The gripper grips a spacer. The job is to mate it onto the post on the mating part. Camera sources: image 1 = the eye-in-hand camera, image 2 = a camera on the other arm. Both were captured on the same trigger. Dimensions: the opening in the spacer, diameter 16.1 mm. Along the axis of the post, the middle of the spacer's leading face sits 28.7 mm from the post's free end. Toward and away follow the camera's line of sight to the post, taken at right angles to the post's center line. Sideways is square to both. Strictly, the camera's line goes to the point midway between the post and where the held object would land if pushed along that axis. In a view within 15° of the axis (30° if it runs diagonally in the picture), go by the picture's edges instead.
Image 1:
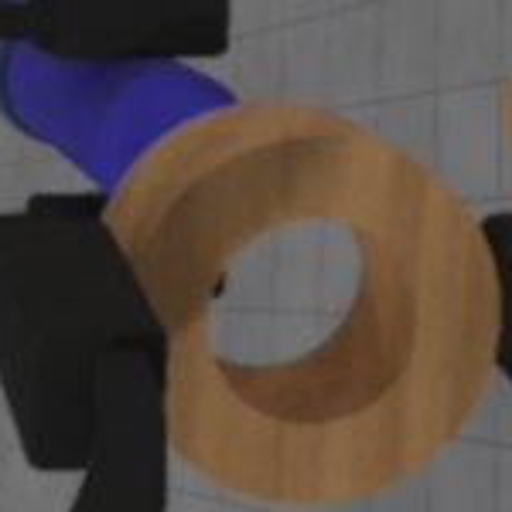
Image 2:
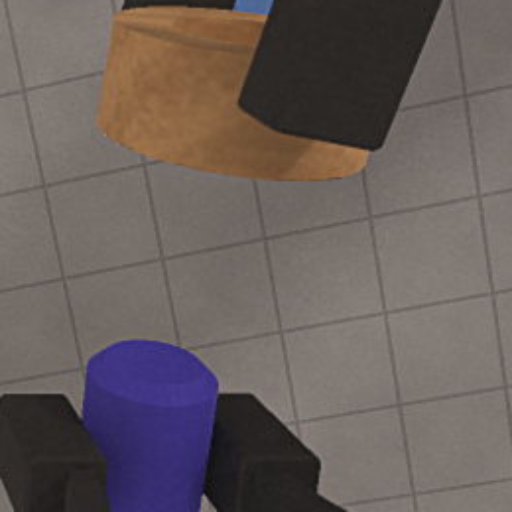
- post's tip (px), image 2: (153, 361)
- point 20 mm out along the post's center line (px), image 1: (245, 193)
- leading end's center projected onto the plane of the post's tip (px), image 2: (193, 365)
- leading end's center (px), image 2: (225, 140)
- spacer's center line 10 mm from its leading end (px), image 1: (302, 310)
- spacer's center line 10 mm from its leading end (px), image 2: (243, 53)
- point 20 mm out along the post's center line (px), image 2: (172, 208)

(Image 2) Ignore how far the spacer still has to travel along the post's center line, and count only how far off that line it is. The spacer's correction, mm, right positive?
-5 mm

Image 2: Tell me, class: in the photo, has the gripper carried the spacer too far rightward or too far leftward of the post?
It has carried it too far rightward.
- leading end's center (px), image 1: (263, 270)
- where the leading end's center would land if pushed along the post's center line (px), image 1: (165, 196)
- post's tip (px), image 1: (179, 150)

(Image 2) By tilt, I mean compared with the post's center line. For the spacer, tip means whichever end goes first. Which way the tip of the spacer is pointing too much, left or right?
It points too much to the left.

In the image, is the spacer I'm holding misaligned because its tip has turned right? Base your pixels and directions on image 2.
No

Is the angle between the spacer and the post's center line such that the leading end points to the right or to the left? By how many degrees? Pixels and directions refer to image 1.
right, 1°

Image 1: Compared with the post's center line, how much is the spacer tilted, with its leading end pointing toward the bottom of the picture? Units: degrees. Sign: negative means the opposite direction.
-3
